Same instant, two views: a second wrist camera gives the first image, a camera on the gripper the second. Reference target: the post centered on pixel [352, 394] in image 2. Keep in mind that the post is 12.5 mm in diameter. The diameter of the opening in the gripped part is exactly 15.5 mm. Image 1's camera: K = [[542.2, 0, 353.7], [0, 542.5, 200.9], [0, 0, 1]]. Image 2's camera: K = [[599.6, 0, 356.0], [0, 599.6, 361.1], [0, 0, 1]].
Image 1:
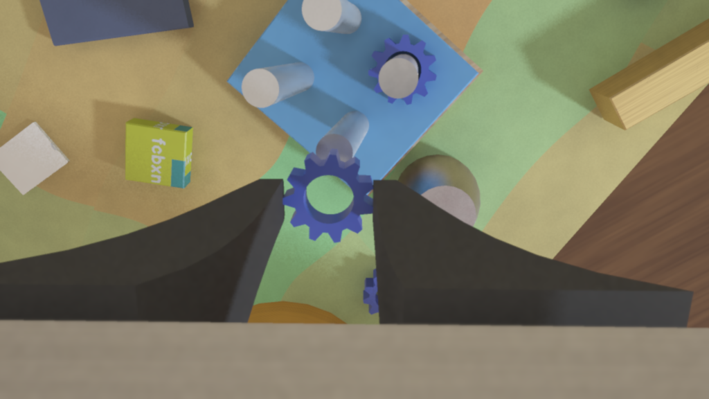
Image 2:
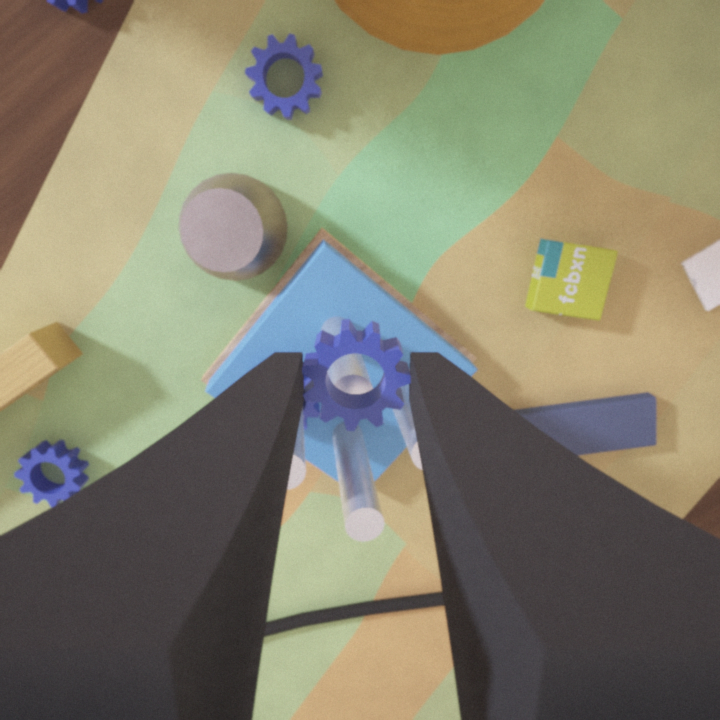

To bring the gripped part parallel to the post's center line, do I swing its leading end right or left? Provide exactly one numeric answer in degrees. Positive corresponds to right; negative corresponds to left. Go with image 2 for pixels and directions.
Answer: -6
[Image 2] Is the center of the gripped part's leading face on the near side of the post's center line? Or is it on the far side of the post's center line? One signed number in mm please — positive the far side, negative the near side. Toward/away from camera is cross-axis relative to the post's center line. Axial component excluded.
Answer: -10.9
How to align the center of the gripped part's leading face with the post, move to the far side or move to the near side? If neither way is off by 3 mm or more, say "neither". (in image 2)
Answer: Far side
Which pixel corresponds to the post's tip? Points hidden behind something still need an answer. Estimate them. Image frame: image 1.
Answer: (334, 152)
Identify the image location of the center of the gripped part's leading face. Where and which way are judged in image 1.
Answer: (330, 191)
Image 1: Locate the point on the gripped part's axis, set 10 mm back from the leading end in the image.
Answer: (328, 199)
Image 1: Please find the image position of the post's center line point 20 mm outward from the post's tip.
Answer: (324, 165)
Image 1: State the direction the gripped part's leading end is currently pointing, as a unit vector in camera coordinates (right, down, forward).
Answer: [0.01, -0.27, 0.96]
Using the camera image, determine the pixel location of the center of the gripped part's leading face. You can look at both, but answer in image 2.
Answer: (355, 368)
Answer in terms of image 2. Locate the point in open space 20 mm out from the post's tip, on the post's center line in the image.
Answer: (359, 424)
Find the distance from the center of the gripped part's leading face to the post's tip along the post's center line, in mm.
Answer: 8.1
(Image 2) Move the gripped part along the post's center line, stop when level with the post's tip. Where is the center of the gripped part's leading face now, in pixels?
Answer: (352, 358)
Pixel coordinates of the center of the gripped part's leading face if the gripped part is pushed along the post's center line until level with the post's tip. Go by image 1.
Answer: (333, 185)
